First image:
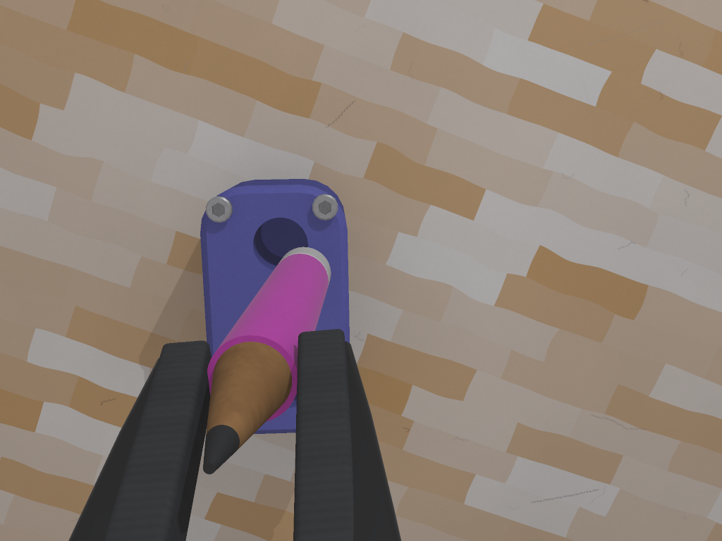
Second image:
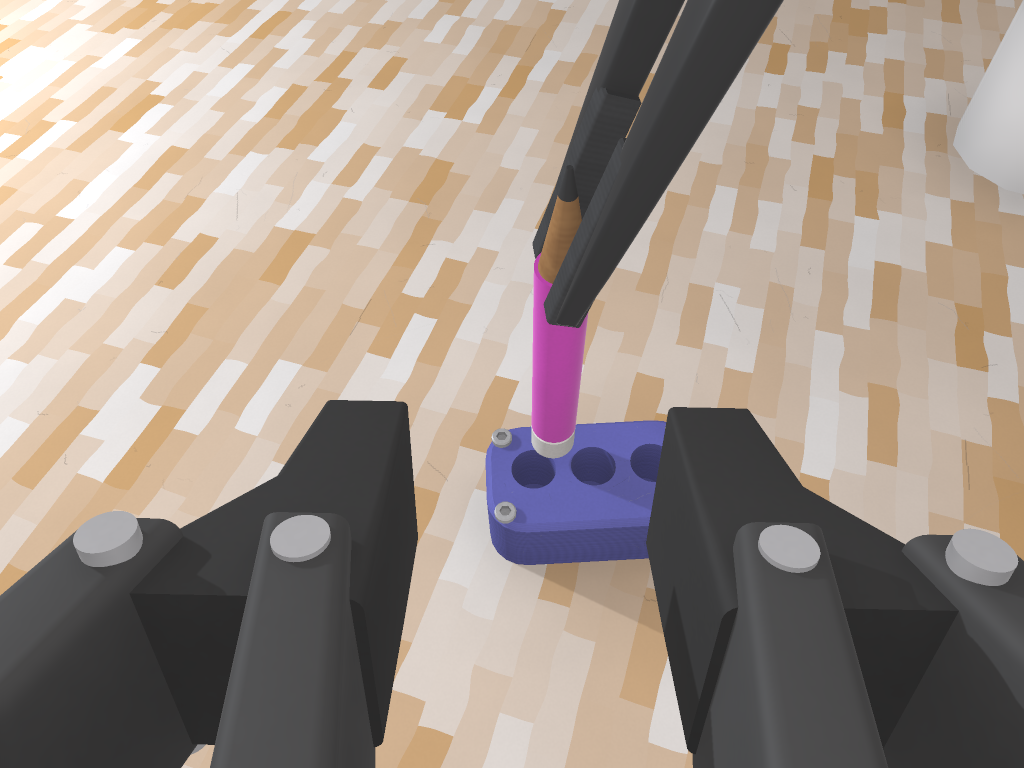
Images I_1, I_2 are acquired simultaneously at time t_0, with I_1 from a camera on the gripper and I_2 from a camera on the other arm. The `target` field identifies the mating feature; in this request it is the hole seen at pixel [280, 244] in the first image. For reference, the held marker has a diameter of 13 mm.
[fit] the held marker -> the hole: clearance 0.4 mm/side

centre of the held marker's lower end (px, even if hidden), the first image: (304, 272)
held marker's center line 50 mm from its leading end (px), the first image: (277, 327)
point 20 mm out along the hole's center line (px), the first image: (274, 258)
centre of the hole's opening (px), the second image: (533, 468)
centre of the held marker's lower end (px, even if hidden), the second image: (552, 441)
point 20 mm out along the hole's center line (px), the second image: (533, 432)
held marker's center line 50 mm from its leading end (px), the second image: (558, 341)
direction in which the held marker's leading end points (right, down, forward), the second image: [0.01, 0.56, 0.83]
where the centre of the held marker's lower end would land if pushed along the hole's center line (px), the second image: (552, 451)
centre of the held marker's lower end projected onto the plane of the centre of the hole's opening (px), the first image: (305, 268)
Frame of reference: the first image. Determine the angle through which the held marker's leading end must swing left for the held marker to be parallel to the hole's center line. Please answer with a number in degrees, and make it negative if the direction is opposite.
3
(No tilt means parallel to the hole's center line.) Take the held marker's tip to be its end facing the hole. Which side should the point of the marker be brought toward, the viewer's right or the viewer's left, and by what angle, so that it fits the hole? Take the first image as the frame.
The viewer's left, 3°
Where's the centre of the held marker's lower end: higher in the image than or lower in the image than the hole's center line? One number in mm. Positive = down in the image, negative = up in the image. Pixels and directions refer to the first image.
6.0
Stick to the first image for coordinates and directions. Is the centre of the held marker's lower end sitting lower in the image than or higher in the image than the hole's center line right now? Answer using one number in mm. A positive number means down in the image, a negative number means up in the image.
6.0
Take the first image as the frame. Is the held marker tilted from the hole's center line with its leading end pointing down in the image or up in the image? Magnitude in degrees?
0°
